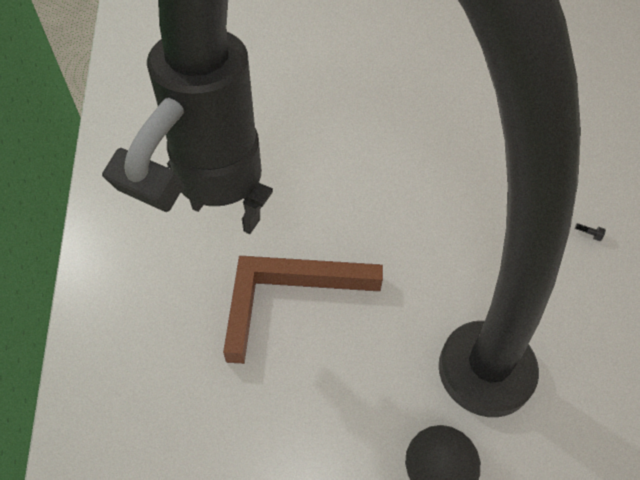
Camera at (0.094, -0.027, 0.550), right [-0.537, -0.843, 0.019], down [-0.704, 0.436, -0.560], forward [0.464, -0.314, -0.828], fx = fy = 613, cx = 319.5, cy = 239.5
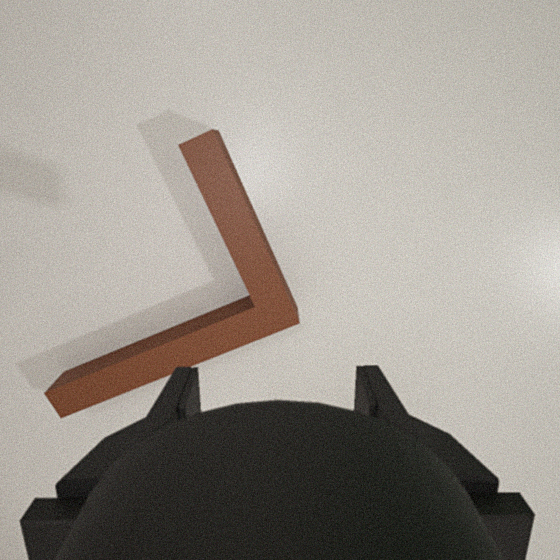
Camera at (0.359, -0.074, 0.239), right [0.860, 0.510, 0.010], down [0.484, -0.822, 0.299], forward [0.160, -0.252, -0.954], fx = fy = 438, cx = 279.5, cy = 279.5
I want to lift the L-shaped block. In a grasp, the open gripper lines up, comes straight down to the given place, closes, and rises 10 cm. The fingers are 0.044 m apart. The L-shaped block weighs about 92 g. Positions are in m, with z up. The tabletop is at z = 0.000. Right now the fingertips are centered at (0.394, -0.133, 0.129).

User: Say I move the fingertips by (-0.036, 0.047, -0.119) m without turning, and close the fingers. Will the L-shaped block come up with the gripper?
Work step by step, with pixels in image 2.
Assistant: Open fingertips: (219, 162) and (306, 161)
Their height above the table: 0.010 m
Way in: a finger hits the L-shaped block at (216, 181).
Answer: No.

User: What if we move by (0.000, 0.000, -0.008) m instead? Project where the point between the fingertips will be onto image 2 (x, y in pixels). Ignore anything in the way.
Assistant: (277, 379)

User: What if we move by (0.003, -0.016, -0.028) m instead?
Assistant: (262, 388)

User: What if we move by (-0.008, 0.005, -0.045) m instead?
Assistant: (264, 309)
